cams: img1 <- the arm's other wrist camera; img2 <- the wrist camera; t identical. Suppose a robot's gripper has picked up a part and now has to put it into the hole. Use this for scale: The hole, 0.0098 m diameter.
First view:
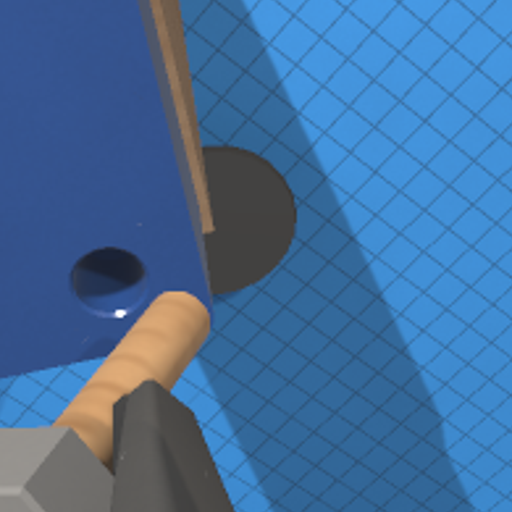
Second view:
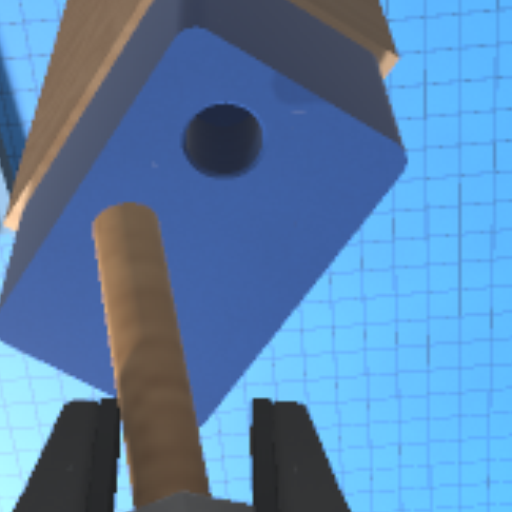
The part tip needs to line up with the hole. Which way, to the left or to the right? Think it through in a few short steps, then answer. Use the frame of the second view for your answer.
Tip at (125,225), hole at (224,140)
Gap along the axis ≈ 22.4 mm
Pushed straight in, it lands at (135,139)
Its miss has a component of 89.0 px to the left
Scale that way ≈ 7.94 px/mm
Offset = 89.0 / 7.94 = 11.2 mm
Final answer: right
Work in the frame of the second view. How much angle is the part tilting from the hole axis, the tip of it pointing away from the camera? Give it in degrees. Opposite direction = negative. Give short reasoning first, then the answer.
Tip at (125,225)
30 mm back along its center line: (164,455)
If it were straight, that would be at (107,386)
The difference has a component of 79.7 px further from the camera
At about 8.49 px/mm, that's 79.7 / 8.49 = 9.4 mm
Its rear end leans asin(9.4 / 30) = 18° that way, so its tip points nearer to the camera
Final answer: -18
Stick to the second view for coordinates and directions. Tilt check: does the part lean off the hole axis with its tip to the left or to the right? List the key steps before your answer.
Tip at (125,225)
30 mm back along its center line: (164,455)
If it were straight, that would be at (107,386)
The difference has a component of 58.2 px to the right
At about 10.72 px/mm, that's 58.2 / 10.72 = 5.4 mm
Its rear end leans asin(5.4 / 30) = 10° that way, so its tip points to the left
Final answer: left
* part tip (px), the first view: (179,320)
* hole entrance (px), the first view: (109,282)
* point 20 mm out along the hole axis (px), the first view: (109,366)
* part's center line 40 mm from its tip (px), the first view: (41,505)
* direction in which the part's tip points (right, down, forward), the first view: [0.35, -0.40, 0.84]
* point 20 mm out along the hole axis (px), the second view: (226,217)
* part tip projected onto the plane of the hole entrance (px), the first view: (171,229)
